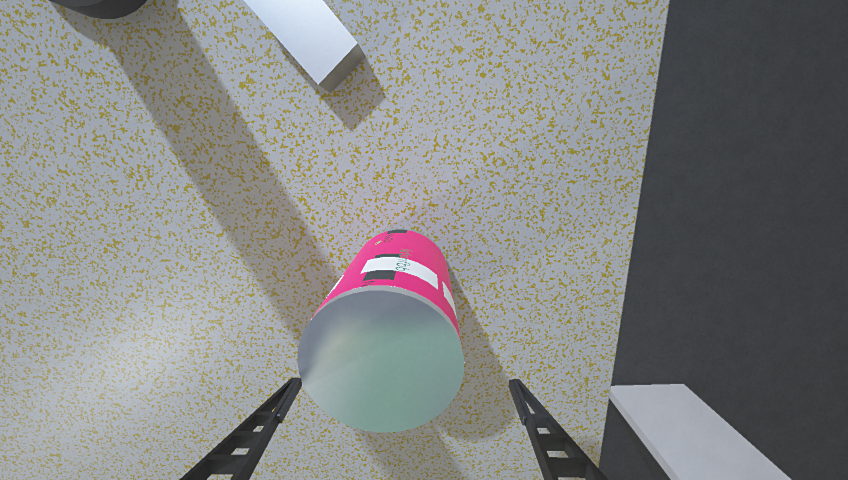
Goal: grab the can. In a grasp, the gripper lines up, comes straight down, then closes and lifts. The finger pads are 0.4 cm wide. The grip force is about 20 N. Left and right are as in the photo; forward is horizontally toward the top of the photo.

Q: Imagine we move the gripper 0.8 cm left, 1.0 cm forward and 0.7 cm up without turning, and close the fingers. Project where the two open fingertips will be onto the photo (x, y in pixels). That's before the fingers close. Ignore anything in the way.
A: (273, 374) and (495, 375)

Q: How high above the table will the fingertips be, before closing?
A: 11.5 cm

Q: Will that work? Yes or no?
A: No

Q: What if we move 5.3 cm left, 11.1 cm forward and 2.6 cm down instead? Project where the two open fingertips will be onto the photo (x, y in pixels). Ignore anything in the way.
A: (179, 129) and (392, 129)

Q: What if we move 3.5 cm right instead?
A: (377, 382) and (585, 383)

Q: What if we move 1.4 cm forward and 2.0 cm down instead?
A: (315, 330) and (500, 331)

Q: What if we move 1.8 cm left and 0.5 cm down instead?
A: (267, 374) and (467, 375)
